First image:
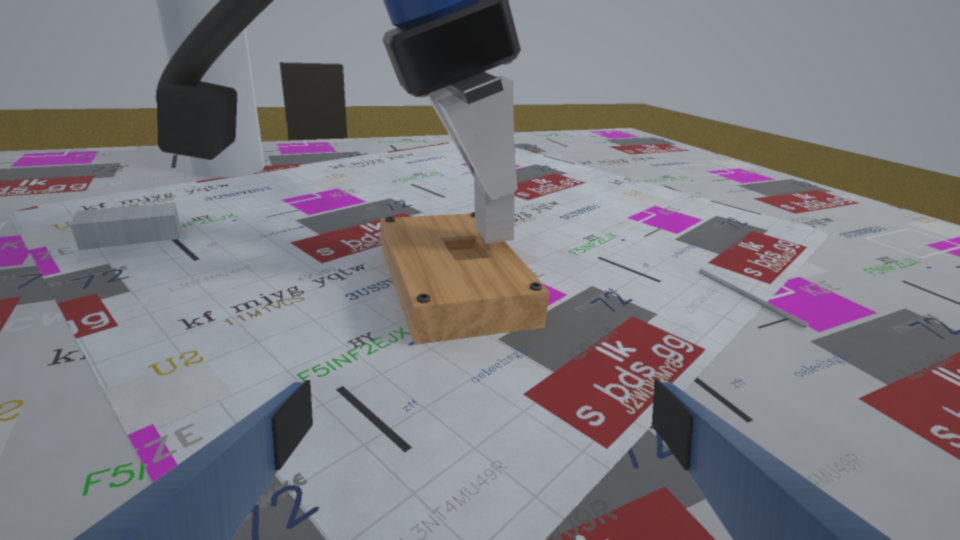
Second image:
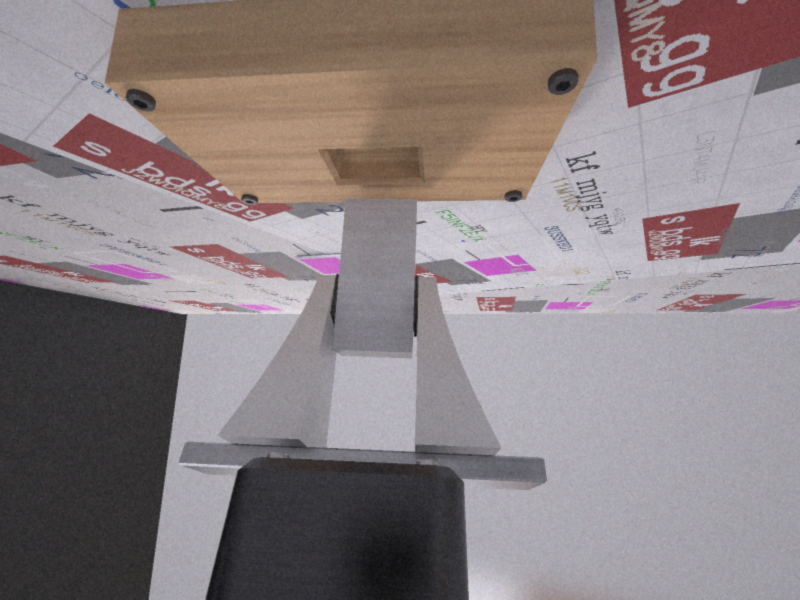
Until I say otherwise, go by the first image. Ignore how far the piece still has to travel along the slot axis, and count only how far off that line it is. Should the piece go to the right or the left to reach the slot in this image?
The left
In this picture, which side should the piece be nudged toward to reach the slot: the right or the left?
It should be nudged toward the left.
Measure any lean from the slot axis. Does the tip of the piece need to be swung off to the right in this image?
No.
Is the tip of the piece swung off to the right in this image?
Yes.
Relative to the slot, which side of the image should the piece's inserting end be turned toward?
Left
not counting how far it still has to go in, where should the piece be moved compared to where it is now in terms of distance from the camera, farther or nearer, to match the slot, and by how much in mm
nearer, 6.2 mm
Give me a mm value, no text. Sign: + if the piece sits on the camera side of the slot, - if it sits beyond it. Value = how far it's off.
-6.2
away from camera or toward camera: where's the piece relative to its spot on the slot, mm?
away from camera, 6.2 mm
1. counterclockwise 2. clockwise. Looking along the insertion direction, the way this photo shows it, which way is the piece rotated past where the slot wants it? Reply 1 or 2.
2
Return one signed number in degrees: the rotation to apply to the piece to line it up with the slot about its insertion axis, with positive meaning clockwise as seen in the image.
-3
